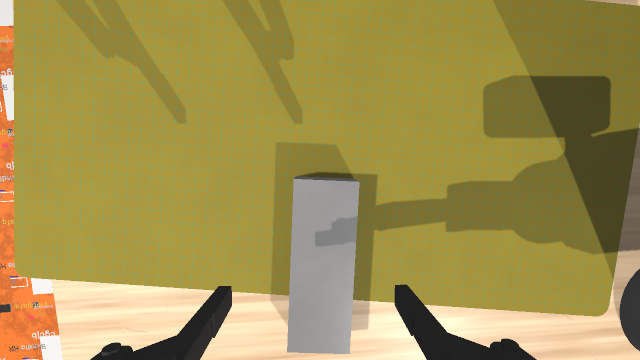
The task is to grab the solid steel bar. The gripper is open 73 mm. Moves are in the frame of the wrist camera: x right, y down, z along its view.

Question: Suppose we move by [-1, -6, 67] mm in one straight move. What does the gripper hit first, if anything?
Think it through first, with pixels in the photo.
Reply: Path of the gripper's tip: [313, 295] to [313, 247]
Height above the table: 90 mm to 23 mm
Nothing is in the way.
Answer: Nothing
